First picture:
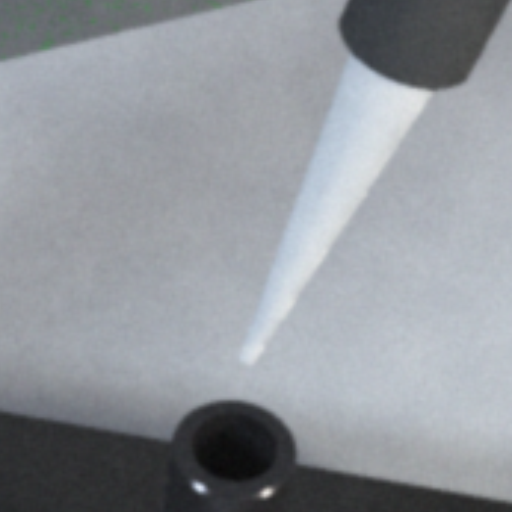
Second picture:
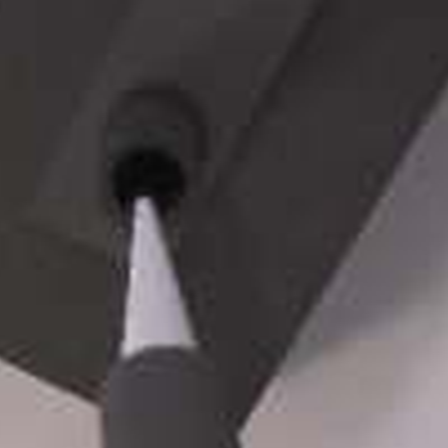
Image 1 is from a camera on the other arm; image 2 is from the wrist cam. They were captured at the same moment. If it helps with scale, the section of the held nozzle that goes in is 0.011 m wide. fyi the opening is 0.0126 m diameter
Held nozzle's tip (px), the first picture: [246, 358]
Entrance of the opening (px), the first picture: [234, 447]
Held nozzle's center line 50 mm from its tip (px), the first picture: [407, 41]
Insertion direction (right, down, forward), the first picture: [0.01, 0.57, 0.82]
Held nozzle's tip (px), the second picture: [144, 204]
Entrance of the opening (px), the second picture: [148, 184]
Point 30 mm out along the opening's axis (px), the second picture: [144, 220]
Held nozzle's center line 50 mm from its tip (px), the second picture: [165, 402]
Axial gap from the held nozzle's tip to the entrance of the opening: 21.0 mm
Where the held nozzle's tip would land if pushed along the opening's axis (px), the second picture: [147, 180]
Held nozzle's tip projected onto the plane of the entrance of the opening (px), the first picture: [231, 449]
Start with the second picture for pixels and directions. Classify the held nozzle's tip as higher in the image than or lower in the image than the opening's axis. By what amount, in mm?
Higher, 0.6 mm
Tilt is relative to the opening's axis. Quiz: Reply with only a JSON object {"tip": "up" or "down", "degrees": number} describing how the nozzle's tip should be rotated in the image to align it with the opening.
{"tip": "down", "degrees": 17}
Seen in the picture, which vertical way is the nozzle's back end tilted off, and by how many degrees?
Down, 17°
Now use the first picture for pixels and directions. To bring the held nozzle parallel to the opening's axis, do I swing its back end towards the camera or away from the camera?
Towards
